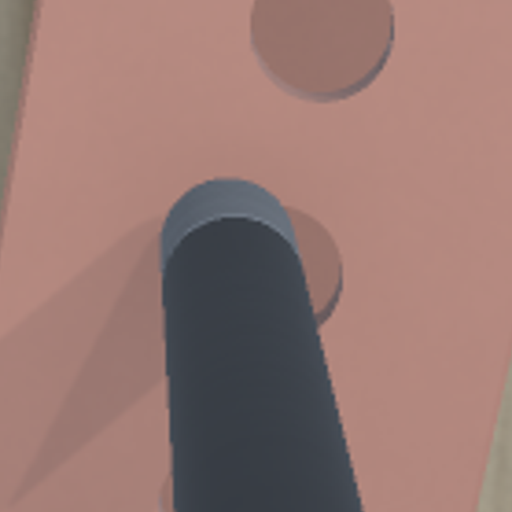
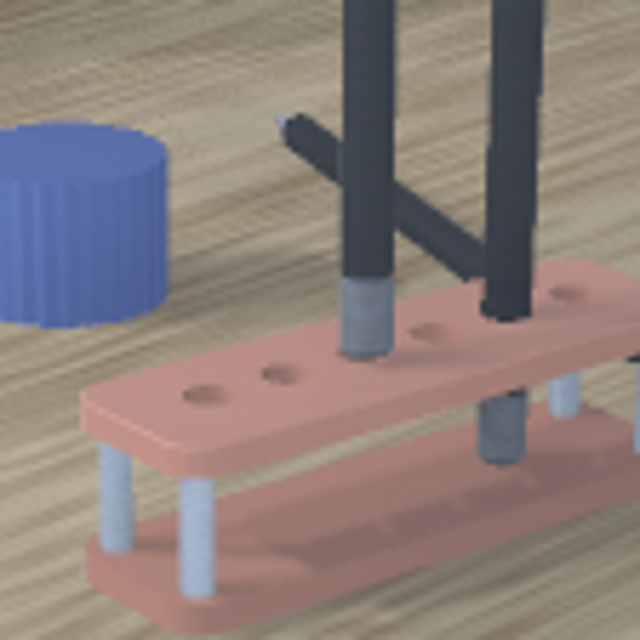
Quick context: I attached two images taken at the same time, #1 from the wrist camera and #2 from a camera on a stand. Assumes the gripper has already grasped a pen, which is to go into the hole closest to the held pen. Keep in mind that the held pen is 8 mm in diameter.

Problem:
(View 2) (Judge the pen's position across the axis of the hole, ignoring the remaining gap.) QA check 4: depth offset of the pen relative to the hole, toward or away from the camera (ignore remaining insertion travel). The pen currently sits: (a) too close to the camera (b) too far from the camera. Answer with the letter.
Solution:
a
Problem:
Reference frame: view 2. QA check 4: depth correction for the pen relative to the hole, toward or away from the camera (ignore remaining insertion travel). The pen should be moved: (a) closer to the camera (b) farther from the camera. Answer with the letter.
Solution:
b
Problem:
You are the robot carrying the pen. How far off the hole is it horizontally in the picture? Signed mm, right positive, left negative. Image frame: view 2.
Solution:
+0.7 mm
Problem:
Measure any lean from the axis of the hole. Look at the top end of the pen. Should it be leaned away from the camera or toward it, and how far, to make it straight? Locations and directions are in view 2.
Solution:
Toward the camera, 3 degrees
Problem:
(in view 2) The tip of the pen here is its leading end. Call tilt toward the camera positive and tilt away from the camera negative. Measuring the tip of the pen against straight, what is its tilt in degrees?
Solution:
+3°
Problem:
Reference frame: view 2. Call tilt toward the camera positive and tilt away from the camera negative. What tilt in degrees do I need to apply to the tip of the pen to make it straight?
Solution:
-3°
